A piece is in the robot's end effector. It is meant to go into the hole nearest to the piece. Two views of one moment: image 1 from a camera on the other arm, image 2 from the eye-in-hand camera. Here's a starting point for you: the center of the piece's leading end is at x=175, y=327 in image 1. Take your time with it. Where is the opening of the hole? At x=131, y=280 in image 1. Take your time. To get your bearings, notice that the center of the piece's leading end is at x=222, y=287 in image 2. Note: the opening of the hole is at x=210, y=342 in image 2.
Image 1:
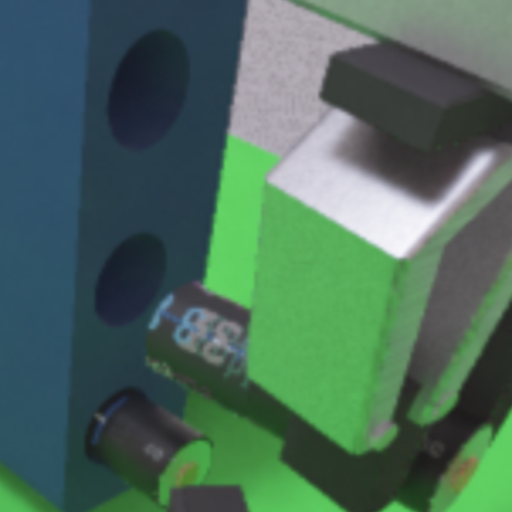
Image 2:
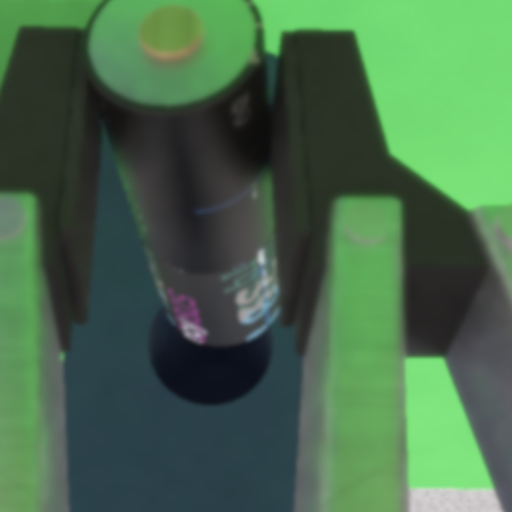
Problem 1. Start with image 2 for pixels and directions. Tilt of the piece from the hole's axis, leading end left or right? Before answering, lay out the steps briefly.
Leading end at x=222, y=287
50 mm back along its center line: x=190, y=130
If it were straight, that would be at x=219, y=130
The difference has a component of 28.6 px left
At about 7.71 px/mm, that's 28.6 / 7.71 = 3.7 mm
Its tail end leans asin(3.7 / 50) = 4° that way, so its leading end points right
Answer: Right
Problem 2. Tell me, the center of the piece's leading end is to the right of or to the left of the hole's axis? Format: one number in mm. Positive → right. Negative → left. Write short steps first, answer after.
Leading end at x=222, y=287, hole at x=210, y=342
Gap along the axis ≈ 17.5 mm
Pushed straight in, it lands at x=223, y=325
Its miss has a component of 13.6 px right
Scale that way ≈ 5.39 px/mm
Offset = 13.6 / 5.39 = 2.5 mm
Answer: 2.5
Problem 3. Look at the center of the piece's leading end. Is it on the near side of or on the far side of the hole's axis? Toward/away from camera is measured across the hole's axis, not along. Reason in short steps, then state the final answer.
Image 2: leading end at x=222, y=287, hole at x=210, y=342
Image 1: leading end at x=175, y=327, hole at x=131, y=280
Let g be the gap along the axis, d the offset away from image 2's camera, and s the offset to the right in image 2
s ≈ 2.5 mm
In image 2 it looks 9.1 mm out along the axis: 0.35 g + 0.94 d - 0.02 s = 9.1
In image 1 it looks 13.7 mm out along the axis: 0.79 g + 0.37 d - 0.49 s = 13.7
Solving: g = 17.4 mm, d = 3.3 mm
Answer: Far side
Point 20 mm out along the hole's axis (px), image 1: x=192, y=315
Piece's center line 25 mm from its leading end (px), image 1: x=265, y=373
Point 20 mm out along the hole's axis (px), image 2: x=208, y=299
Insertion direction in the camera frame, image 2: [0.04, 0.58, 0.82]
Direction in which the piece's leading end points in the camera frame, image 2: [0.12, 0.57, 0.81]
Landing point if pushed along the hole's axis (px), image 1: x=122, y=296
